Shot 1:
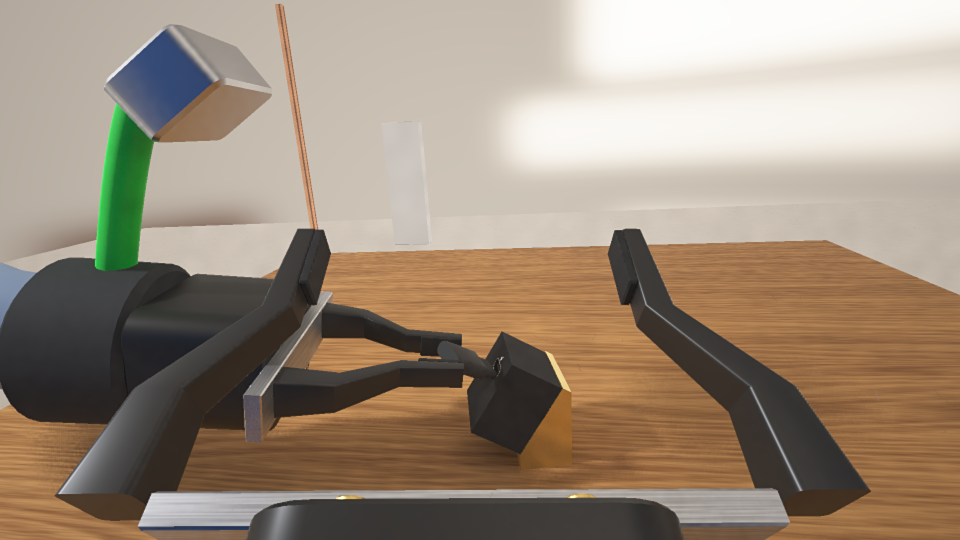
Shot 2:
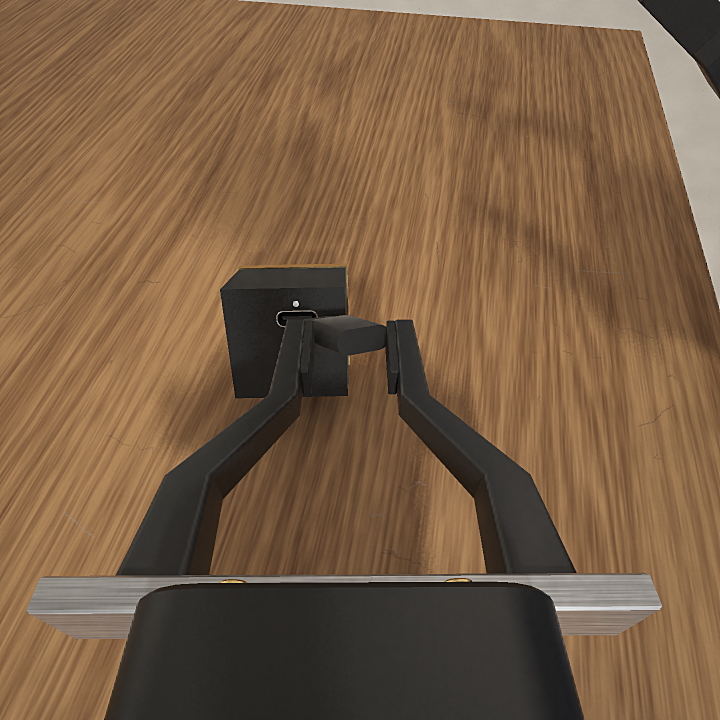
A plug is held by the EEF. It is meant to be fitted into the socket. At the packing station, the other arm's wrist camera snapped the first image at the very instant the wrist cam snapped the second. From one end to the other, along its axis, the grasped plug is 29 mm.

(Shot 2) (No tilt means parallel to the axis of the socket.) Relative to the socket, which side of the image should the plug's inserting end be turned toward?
Right
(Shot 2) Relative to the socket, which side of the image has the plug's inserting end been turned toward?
Left
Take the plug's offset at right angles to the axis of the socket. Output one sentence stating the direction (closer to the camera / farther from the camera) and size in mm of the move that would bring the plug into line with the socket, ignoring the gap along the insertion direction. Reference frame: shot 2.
Move it 2.1 mm farther from the camera.
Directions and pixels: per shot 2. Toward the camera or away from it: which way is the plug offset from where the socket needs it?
Toward
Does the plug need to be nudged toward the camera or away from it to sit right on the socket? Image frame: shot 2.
Away from it
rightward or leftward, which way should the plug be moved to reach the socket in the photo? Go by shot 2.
leftward
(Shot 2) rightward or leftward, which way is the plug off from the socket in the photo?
rightward
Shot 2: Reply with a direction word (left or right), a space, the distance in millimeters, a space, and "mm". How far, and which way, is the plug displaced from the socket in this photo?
right 6.5 mm
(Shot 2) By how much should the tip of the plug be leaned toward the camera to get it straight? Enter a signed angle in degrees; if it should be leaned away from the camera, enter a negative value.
18°
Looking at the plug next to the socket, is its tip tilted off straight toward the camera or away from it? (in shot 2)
Its tip is tilted off away from the camera.
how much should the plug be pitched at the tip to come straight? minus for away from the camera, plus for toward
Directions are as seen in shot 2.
+18°
